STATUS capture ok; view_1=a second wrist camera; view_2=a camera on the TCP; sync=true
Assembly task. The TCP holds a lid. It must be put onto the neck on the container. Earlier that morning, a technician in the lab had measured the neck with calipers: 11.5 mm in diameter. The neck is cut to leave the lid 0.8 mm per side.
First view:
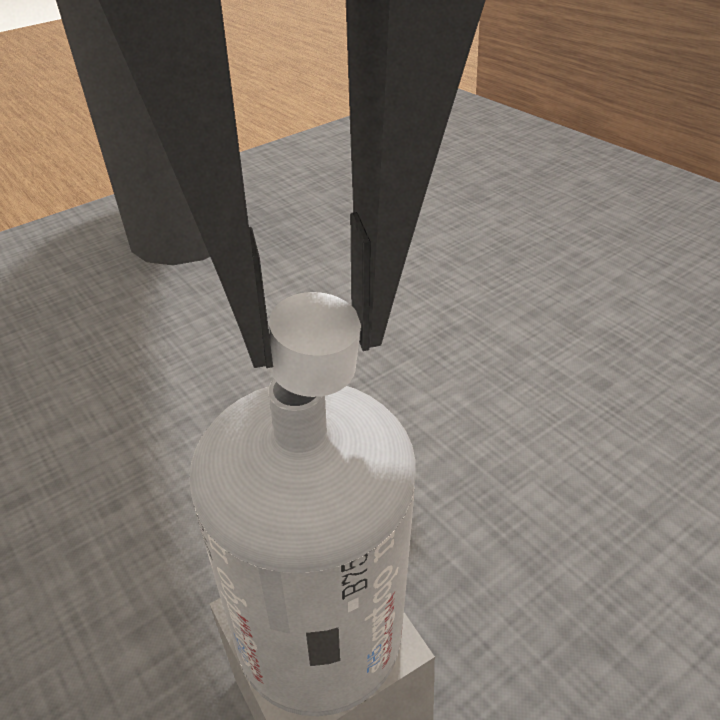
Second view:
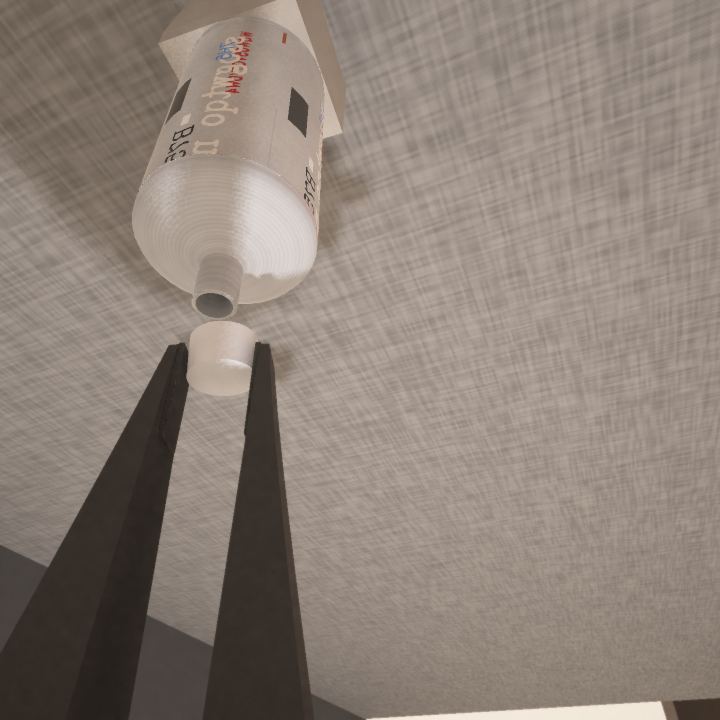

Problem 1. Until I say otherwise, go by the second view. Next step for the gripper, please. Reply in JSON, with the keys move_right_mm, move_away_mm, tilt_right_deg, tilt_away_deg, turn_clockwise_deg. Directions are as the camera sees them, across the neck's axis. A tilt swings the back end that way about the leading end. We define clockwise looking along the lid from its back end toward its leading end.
{"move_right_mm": -4.0, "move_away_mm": -1.9, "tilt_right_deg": -5, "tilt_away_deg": -1, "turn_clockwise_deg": 0}
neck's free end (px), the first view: [296, 388]
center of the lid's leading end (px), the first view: [312, 365]
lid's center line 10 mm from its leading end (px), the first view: [315, 327]
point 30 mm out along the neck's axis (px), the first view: [285, 271]
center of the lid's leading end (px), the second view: [224, 340]
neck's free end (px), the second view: [214, 305]
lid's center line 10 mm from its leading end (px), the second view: [222, 373]
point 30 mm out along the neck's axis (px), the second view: [194, 404]
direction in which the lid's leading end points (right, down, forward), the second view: [-0.10, -0.82, 0.56]
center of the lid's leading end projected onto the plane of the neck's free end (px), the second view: [229, 313]
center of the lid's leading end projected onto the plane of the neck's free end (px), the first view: [314, 396]
